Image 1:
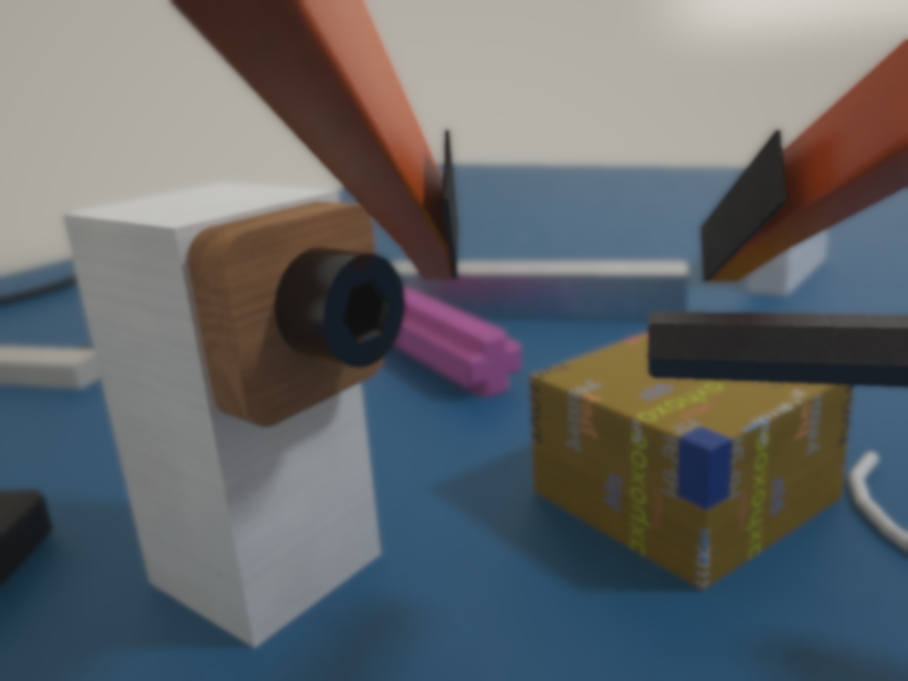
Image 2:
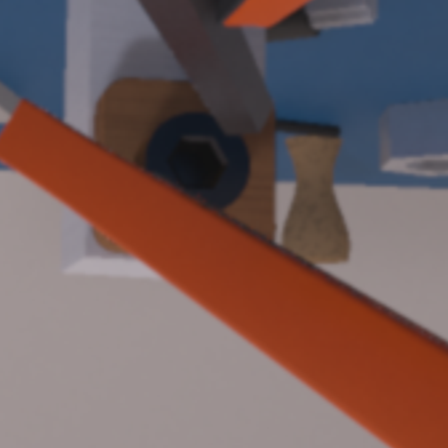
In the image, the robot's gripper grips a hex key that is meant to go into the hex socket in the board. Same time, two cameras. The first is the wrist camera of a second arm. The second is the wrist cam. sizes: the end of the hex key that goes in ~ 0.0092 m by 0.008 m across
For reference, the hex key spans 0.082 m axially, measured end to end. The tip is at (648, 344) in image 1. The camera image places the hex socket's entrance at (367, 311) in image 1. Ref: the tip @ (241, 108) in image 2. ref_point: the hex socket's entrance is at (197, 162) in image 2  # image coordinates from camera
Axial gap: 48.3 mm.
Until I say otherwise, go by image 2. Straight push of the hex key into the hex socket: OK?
No. Tilt the hex key's back end 22 degrees right, pivoting on its tip. Roll it 3 degrees clockwise, as seen from its back end. Shift the hex key 5 mm right. Then push it straight in.
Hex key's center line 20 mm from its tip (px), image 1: (808, 348)
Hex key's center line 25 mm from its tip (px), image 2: (220, 67)
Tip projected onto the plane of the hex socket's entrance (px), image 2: (169, 164)
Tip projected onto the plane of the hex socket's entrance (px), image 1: (387, 299)
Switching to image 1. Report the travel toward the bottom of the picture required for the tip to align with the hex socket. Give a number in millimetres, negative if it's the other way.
+3
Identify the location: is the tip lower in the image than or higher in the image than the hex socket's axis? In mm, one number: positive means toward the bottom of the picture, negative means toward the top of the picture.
-3
